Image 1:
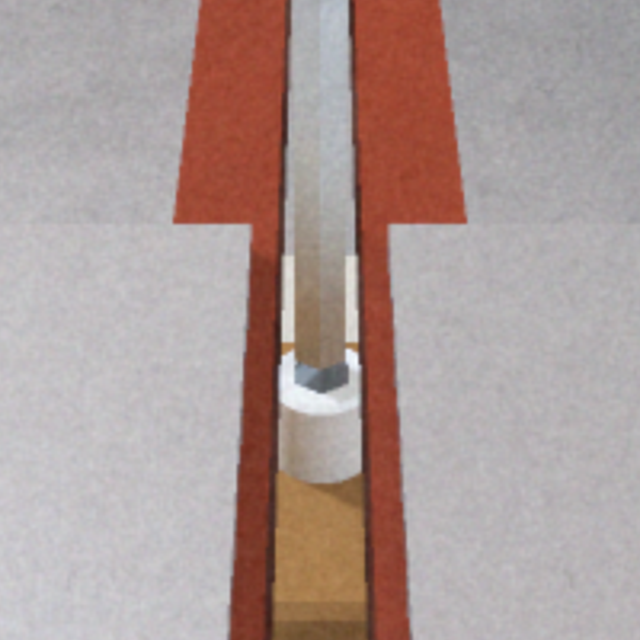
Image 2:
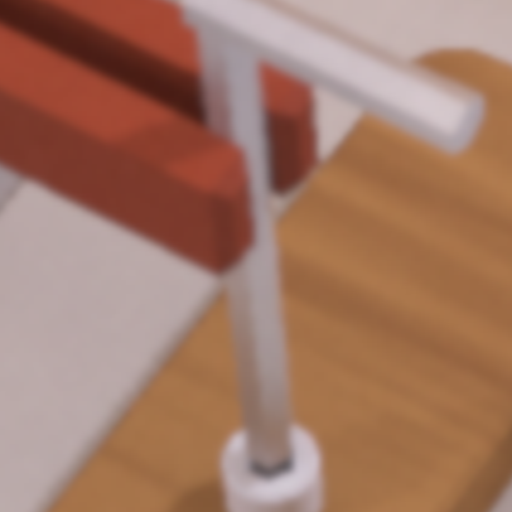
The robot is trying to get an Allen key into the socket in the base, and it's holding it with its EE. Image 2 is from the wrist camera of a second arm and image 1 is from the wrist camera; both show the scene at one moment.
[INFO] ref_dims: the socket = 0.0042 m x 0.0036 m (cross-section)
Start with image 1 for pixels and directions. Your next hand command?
It's lined up and straight, so guide it straight in.
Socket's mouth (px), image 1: [321, 373]
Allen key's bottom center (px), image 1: [320, 353]
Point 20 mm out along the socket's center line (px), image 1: [321, 108]
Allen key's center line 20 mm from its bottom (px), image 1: [320, 86]
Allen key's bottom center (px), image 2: [270, 447]
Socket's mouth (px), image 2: [270, 458]
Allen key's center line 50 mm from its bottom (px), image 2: [226, 19]
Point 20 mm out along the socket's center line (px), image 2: [253, 305]
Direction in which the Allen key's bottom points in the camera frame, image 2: [0.01, 0.54, 0.84]
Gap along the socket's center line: 1.5 mm
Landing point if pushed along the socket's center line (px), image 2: [271, 458]
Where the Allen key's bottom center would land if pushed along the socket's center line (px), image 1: [320, 373]
